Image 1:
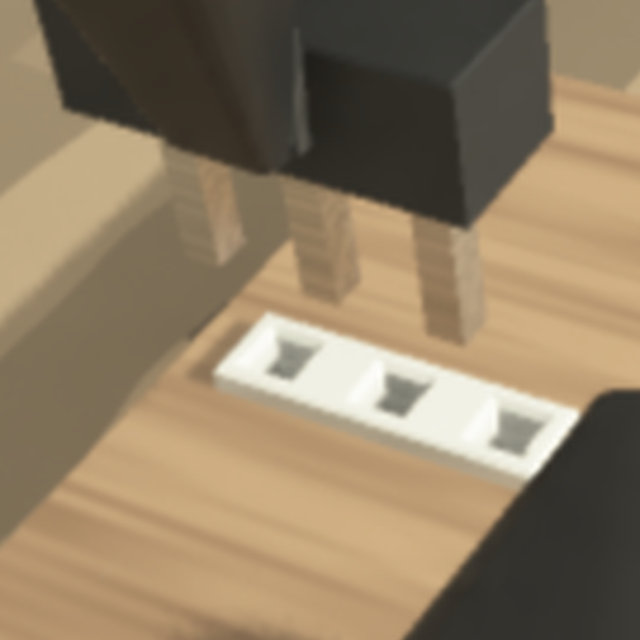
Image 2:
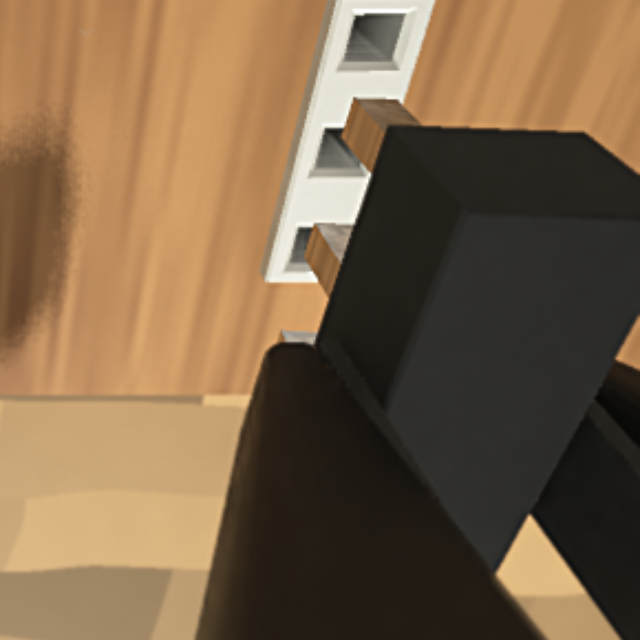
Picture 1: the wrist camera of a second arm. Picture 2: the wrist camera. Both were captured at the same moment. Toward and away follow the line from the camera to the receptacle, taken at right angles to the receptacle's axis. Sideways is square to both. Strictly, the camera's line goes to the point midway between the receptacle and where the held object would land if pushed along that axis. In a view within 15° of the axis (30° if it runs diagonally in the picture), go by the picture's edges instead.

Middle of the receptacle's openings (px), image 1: [392, 388]
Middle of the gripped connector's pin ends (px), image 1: [332, 287]
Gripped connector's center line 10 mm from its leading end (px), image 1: [315, 192]
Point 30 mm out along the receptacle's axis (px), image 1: [363, 117]
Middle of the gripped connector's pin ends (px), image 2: [329, 240]
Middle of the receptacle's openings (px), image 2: [344, 151]
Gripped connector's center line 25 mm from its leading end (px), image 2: [439, 412]
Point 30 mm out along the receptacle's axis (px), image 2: [478, 311]
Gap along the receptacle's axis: 18.0 mm
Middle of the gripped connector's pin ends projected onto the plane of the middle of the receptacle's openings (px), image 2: [269, 154]
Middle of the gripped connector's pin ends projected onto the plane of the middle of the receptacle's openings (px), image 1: [352, 443]
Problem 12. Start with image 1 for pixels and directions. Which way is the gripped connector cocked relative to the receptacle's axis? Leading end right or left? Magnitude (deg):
Right, 2°
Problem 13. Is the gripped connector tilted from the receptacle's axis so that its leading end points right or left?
Right
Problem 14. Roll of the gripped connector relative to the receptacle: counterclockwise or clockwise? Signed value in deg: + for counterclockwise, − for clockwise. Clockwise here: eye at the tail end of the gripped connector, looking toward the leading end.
-2
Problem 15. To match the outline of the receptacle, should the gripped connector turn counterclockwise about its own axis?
Yes
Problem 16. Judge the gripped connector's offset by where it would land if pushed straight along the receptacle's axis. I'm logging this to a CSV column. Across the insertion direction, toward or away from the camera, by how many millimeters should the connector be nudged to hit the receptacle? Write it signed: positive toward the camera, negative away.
-6.6
